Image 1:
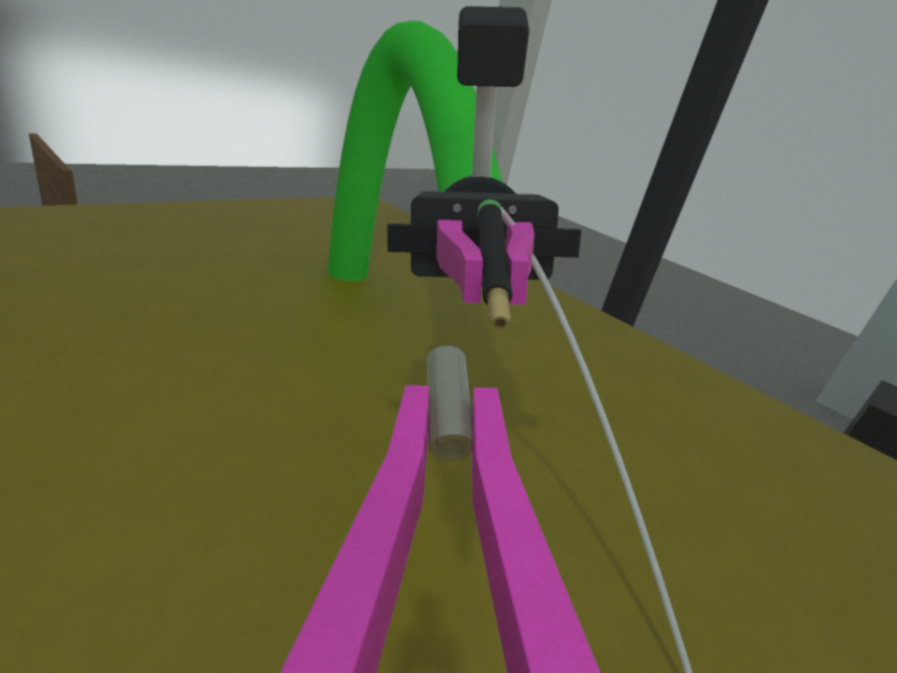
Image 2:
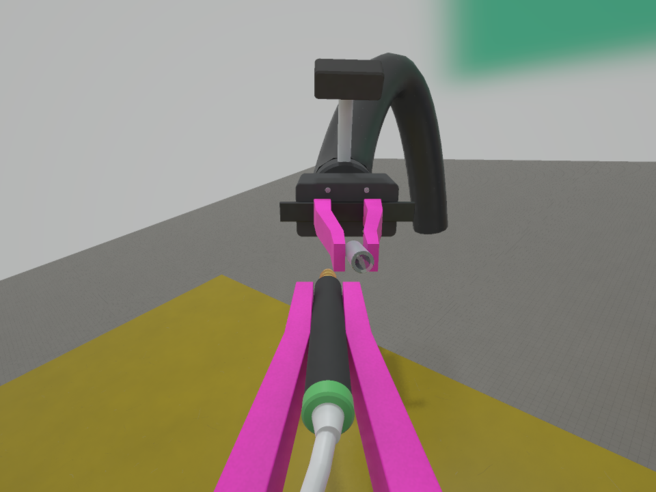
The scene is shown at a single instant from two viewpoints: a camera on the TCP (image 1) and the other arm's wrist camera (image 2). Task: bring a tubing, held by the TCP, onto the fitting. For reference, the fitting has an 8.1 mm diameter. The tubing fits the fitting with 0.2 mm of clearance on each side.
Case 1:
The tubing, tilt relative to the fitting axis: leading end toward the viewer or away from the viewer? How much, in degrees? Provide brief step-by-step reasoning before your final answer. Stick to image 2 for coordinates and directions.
Leading end at (362, 262)
30 mm back along its center line: (354, 251)
If it were straight, that would be at (358, 248)
The difference has a component of 3.0 px away from the viewer
At about 1.54 px/mm, that's 3.0 / 1.54 = 1.9 mm
Its back end leans asin(1.9 / 30) = 4° that way, so its leading end points toward the viewer
Answer: Toward, 4 deg

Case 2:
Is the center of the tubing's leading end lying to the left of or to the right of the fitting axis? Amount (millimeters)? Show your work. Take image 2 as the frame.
Leading end at (362, 262), fitting at (328, 274)
Gap along the axis ≈ 21.0 mm
Pushed straight on, it lands at (366, 274)
Its miss has a component of 38.3 px to the right
Scale that way ≈ 2.04 px/mm
Offset = 38.3 / 2.04 = 18.8 mm
Answer: Right, 18.8 mm

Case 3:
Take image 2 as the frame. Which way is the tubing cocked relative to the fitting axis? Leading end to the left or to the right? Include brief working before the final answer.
Leading end at (362, 262)
30 mm back along its center line: (354, 251)
If it were straight, that would be at (358, 248)
The difference has a component of 4.4 px to the left
At about 1.61 px/mm, that's 4.4 / 1.61 = 2.7 mm
Its back end leans asin(2.7 / 30) = 5° that way, so its leading end points to the right
Answer: Right
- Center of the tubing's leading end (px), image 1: (446, 359)
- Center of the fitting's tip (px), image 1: (500, 323)
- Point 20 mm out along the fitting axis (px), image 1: (503, 359)
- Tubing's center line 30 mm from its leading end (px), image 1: (451, 433)
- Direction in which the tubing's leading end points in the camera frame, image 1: [-0.05, -0.67, 0.74]
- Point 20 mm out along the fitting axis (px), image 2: (328, 262)
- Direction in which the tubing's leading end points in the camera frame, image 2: [0.08, 0.17, -0.98]
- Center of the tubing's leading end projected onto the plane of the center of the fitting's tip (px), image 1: (447, 321)
